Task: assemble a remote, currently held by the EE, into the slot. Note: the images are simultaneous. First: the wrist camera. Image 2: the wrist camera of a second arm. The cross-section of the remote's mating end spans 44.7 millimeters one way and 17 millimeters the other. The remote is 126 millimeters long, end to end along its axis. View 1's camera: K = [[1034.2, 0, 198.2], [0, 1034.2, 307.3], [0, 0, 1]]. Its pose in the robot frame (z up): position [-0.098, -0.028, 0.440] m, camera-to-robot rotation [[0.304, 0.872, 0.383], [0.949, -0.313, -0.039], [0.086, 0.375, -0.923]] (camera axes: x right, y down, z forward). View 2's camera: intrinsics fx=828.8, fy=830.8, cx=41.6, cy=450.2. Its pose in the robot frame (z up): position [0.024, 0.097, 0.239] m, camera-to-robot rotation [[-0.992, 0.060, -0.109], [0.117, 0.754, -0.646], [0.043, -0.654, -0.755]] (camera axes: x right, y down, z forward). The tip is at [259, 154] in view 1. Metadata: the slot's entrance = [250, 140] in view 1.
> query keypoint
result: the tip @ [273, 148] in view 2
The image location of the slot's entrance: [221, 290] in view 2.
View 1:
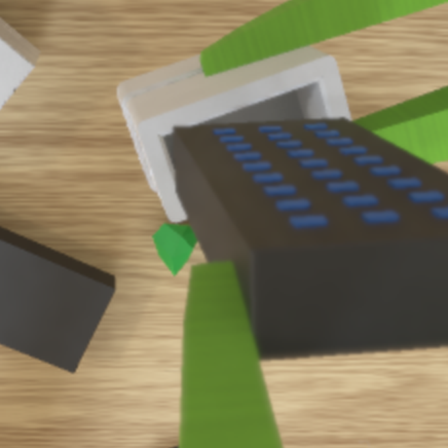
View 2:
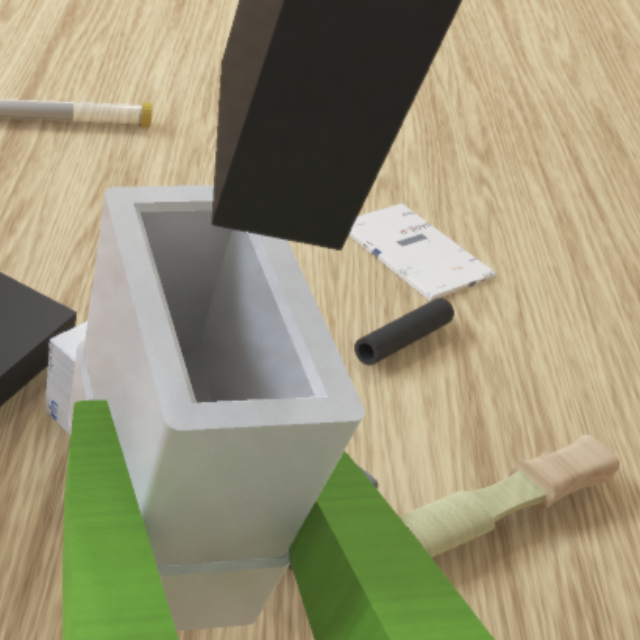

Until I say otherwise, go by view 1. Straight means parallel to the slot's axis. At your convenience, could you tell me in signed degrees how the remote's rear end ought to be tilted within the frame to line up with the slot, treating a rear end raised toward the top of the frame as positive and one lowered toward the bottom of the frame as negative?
-2.8°
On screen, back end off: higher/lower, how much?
Higher, 2.8°
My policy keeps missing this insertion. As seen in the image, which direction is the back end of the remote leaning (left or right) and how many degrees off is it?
Left, 1.7 degrees
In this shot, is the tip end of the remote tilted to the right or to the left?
It's tilted to the right.
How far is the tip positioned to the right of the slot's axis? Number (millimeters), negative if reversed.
-2.6
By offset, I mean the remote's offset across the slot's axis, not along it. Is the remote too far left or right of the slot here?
left
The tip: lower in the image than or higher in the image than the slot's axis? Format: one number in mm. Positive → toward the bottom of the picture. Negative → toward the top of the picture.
-1.6
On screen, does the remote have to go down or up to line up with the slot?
Down
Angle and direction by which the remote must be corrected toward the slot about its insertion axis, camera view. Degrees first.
16.2° counterclockwise
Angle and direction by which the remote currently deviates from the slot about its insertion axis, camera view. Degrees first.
16.2° clockwise
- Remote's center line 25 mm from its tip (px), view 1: [276, 171]
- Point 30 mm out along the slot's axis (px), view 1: [272, 164]
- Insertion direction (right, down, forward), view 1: [-0.14, -0.35, 0.93]
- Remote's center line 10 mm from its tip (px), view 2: [297, 82]
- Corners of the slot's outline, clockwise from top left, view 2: [140, 206], [239, 204], [317, 391], [198, 397]
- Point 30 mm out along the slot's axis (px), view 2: [270, 127]
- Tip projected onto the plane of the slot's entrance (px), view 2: [231, 282]
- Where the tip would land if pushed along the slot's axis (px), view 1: [241, 135]
